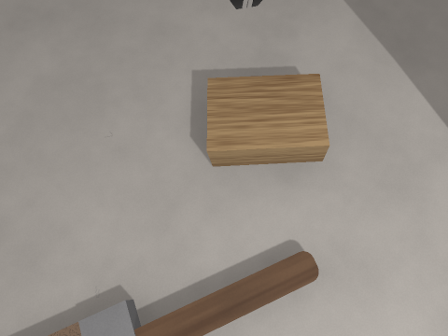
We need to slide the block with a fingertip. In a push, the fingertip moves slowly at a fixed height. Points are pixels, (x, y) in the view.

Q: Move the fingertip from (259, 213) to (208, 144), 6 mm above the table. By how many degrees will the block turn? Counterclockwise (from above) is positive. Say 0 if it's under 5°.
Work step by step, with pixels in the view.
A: In the view, it goes mostly up.
The center of mass is at (265, 120). Projected to the push's height, it's at (265, 125).
The push's line passes left of the center of mass.
Pushing up, left of the center of mass, turns it clockwise.
Answer: -19
